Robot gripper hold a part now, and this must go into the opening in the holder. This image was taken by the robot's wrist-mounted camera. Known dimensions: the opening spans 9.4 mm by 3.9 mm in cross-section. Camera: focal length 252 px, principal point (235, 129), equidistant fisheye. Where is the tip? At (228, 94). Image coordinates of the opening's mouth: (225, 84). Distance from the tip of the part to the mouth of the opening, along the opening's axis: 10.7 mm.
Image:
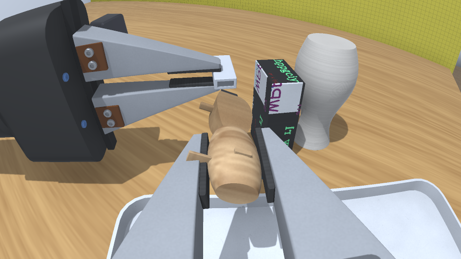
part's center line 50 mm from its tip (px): (233, 158)
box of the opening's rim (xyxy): [217, 80, 233, 87]
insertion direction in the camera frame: [-0.15, -0.66, 0.73]
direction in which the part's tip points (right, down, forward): [-0.07, -0.59, 0.81]
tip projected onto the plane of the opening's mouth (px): (225, 83)

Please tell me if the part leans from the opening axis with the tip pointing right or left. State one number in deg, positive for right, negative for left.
+3.6

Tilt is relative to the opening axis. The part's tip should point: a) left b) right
a

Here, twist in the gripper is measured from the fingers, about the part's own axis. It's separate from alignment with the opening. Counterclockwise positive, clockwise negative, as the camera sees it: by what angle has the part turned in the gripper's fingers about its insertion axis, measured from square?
-26.7°

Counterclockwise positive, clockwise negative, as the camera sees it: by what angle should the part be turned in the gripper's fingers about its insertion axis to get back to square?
26.7°

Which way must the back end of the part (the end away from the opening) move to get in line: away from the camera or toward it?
Away from the camera

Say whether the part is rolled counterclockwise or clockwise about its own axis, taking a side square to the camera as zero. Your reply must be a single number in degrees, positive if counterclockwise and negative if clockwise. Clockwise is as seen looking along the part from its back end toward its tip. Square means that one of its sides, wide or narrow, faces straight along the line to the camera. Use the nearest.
-26.7

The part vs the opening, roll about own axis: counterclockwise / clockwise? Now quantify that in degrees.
clockwise, 21.9°

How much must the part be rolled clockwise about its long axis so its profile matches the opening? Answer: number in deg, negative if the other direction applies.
-21.9
